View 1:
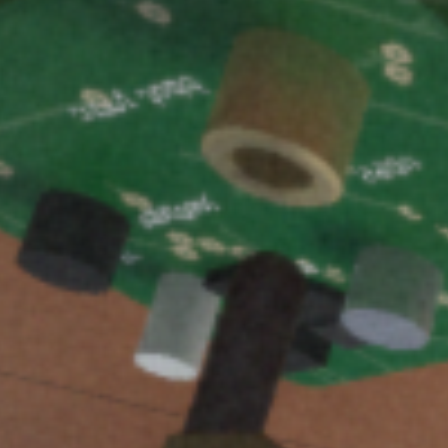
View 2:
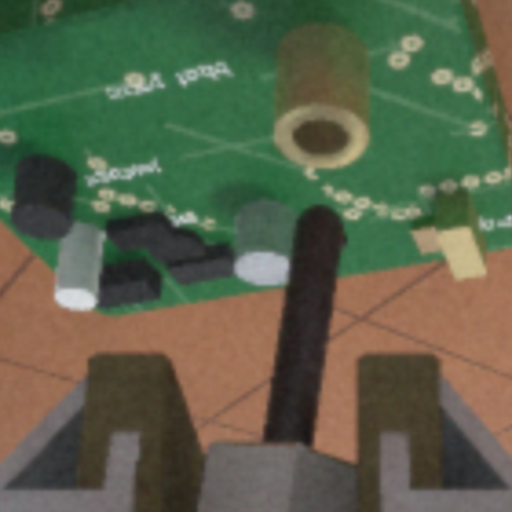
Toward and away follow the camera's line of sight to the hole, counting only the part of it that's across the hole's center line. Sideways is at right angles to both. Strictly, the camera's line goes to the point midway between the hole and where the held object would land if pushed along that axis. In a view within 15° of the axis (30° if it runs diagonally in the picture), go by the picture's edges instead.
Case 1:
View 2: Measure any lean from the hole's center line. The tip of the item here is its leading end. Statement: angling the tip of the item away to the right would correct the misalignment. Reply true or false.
false

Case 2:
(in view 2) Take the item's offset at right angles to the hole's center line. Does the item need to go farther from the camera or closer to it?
Closer to the camera, by 2.4 mm.

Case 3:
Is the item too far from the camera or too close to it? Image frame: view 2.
Too far from the camera, by 2.4 mm.

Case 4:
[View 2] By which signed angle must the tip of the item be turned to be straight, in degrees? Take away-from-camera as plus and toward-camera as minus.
+8°
